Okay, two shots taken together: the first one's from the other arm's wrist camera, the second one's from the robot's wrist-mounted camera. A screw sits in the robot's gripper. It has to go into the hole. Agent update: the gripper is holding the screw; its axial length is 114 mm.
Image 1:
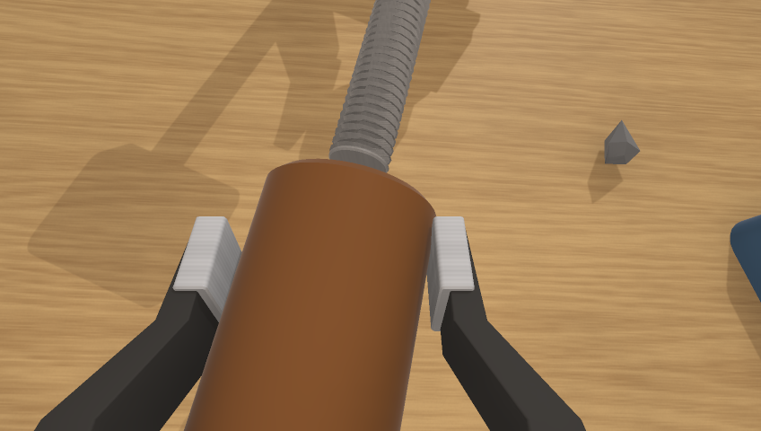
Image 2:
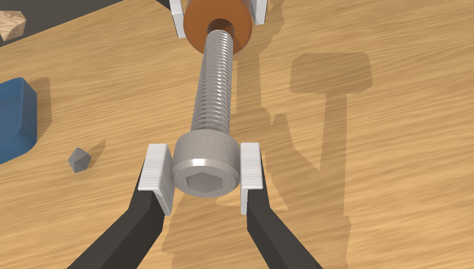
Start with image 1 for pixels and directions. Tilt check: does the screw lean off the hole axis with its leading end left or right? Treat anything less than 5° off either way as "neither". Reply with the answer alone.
neither
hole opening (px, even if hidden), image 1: [346, 198]
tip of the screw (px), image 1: [357, 164]
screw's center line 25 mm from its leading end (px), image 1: [376, 99]
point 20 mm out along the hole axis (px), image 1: [360, 141]
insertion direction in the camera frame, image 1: [-0.20, 0.92, -0.34]
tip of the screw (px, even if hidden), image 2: [219, 41]
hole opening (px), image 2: [220, 32]
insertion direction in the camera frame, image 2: [-0.01, -0.76, 0.65]
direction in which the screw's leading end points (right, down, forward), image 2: [0.01, -0.76, 0.65]
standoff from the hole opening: 1.21 cm
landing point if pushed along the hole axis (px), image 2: [219, 33]
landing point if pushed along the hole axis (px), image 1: [349, 199]
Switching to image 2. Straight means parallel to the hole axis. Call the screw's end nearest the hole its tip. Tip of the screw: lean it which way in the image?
Left
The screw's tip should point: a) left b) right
a
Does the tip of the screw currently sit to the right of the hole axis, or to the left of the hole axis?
left
